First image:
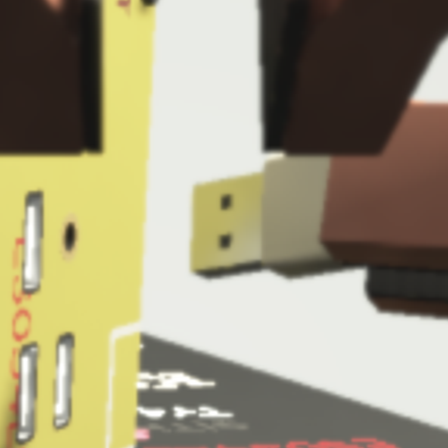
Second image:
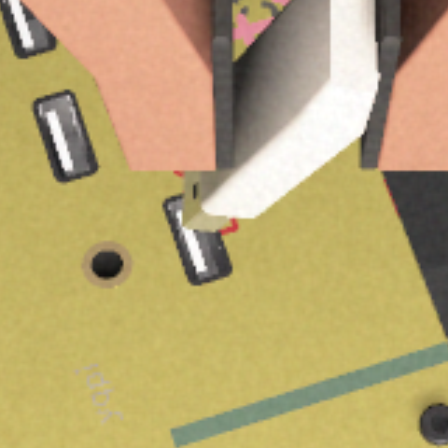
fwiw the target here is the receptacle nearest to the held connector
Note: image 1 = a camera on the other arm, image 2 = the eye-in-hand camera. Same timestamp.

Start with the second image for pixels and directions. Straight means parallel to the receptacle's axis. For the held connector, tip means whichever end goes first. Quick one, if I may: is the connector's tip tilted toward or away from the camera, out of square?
Away

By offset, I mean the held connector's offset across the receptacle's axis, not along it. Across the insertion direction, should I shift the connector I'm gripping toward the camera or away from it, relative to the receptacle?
I should shift it away from the camera.

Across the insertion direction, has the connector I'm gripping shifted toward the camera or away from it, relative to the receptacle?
It has shifted toward the camera.

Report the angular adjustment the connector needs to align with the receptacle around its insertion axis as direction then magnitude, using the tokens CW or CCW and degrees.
CCW 18

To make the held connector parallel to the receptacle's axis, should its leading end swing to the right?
yes

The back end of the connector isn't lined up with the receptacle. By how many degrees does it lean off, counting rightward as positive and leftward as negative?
+18°
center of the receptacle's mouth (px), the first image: x=32, y=242
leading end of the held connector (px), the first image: x=199, y=232
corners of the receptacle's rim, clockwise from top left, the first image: x=27, y=197, x=41, y=196, x=38, y=286, x=24, y=289
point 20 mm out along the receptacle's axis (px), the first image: x=170, y=253
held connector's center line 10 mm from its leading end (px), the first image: x=263, y=221
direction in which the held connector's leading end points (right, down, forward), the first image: [-0.80, 0.08, 0.60]
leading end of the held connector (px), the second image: x=200, y=184
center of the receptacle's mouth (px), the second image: x=197, y=237
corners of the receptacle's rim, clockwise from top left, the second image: x=167, y=203, x=200, y=193, x=227, y=270, x=194, y=281
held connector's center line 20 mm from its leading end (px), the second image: x=252, y=135
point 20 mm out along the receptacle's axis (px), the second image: x=192, y=176
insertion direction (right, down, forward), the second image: [-0.01, 0.28, 0.96]
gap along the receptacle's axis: 24 mm
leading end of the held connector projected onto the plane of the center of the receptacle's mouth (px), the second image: x=204, y=256
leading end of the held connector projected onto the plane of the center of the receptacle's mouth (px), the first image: x=33, y=220

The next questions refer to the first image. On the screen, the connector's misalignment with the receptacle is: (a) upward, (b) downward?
(a) upward

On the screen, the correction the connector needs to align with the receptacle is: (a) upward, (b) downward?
(b) downward
